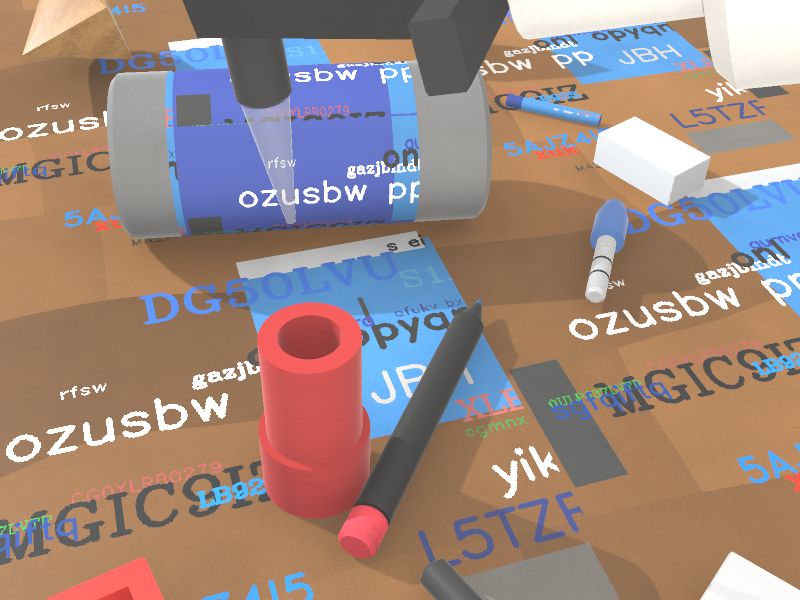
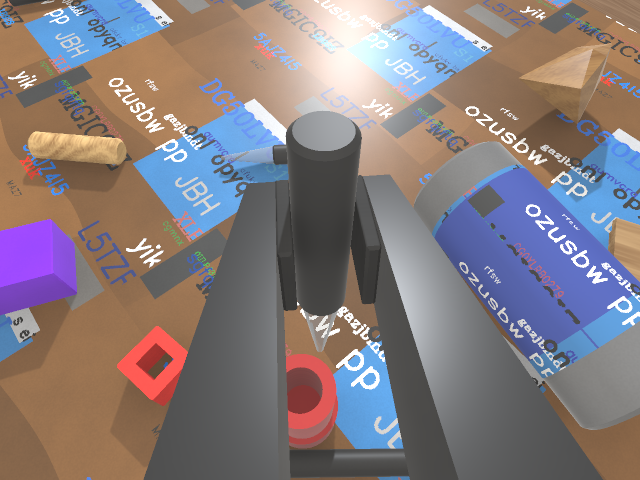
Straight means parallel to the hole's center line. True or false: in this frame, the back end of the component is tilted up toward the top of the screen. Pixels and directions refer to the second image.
True
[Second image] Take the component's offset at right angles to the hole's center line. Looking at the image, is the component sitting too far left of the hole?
No
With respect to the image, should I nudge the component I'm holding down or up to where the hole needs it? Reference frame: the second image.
down
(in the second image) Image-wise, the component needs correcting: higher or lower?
Lower
